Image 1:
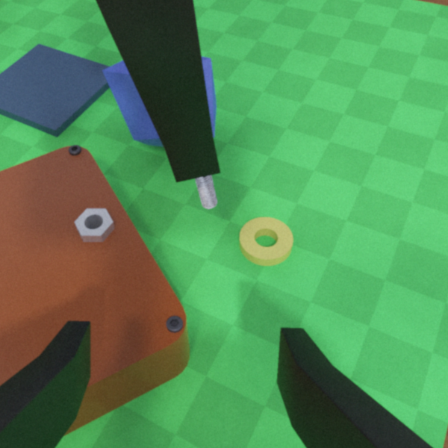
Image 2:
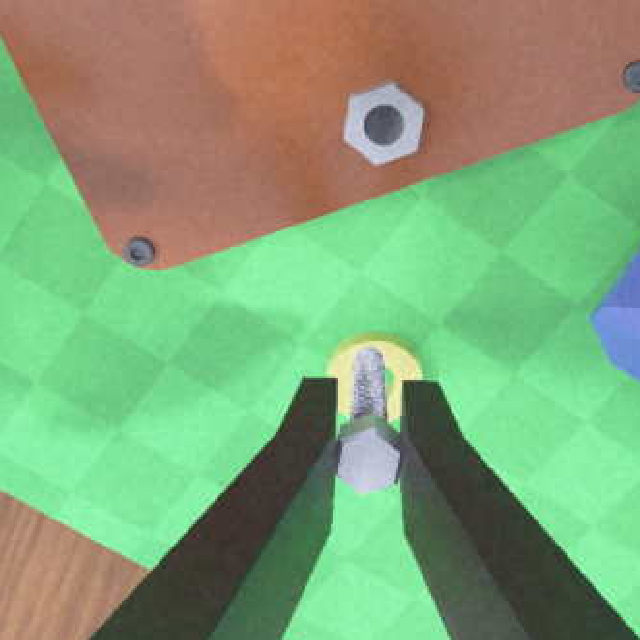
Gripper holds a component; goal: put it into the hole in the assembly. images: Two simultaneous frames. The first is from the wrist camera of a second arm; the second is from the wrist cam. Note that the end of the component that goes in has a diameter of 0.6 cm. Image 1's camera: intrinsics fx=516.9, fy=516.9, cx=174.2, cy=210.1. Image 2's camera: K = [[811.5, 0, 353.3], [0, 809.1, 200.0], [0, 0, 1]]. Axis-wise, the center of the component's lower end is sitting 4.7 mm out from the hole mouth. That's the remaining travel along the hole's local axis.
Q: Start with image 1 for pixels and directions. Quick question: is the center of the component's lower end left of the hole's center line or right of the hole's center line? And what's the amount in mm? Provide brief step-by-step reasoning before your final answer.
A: Tip at (209, 202), hole at (93, 221)
Gap along the axis ≈ 4.7 mm
Pushed straight in, it lands at (209, 210)
Its miss has a component of 116.4 px right
Scale that way ≈ 2.65 px/mm
Offset = 116.4 / 2.65 = 43.9 mm
So: Right, 43.9 mm

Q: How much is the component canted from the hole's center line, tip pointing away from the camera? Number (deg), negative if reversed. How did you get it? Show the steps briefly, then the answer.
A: Tip at (209, 202)
10 mm back along its center line: (205, 186)
If it were straight, that would be at (209, 184)
The difference has a component of 0.6 px toward the camera
At about 2.1 px/mm, that's 0.6 / 2.1 = 0.3 mm
Its back end leans asin(0.3 / 10) = 2° that way, so its tip points away from the camera
So: +2

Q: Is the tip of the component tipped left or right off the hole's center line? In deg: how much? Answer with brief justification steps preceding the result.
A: Tip at (209, 202)
10 mm back along its center line: (205, 186)
If it were straight, that would be at (209, 184)
The difference has a component of 4.0 px left
At about 2.8 px/mm, that's 4.0 / 2.8 = 1.4 mm
Its back end leans asin(1.4 / 10) = 8° that way, so its tip points right
So: Right, 8°
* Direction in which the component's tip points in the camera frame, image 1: [0.20, 0.59, 0.78]
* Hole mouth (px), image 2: (384, 125)
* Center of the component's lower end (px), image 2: (368, 360)
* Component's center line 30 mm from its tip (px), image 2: (368, 438)
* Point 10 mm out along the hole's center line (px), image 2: (387, 140)
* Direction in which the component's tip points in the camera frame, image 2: [0.02, -0.20, 0.98]
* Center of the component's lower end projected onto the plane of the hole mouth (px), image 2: (367, 348)

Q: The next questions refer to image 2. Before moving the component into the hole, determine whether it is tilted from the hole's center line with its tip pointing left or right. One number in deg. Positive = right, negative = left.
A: +1

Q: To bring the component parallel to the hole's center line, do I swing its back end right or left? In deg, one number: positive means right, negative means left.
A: +1
